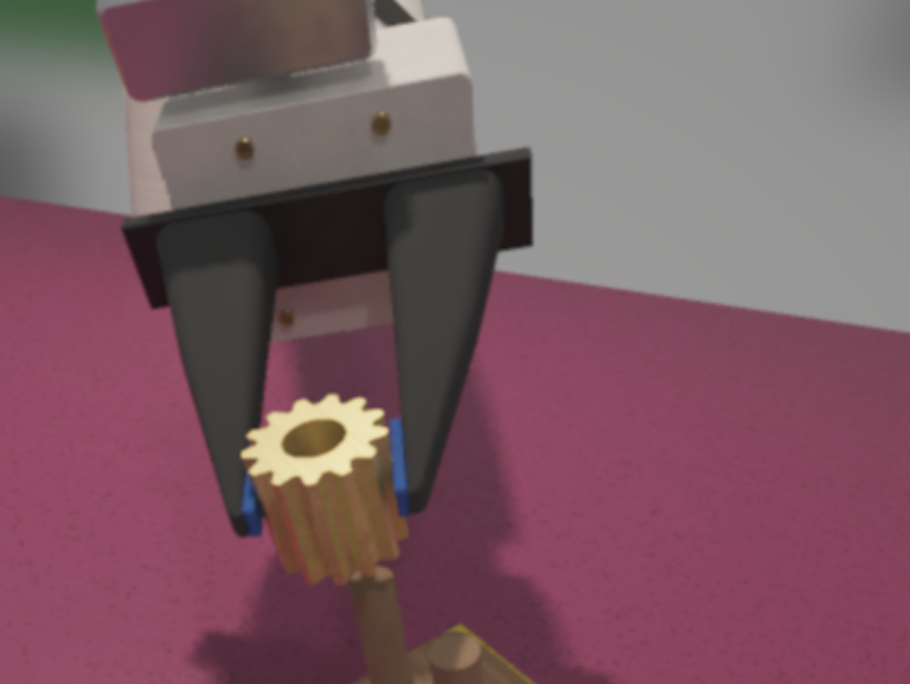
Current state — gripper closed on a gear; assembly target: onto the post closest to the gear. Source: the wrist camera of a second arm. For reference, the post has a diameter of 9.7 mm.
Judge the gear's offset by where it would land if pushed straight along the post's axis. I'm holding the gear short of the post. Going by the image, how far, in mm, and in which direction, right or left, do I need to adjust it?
3.9 mm, right
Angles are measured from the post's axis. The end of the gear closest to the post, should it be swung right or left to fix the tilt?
It should be swung left.
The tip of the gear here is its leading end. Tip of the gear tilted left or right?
Right
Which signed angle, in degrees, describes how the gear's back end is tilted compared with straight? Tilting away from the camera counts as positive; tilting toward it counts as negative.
-5°
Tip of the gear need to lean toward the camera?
Yes
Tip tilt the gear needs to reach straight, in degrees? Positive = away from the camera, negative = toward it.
-5°
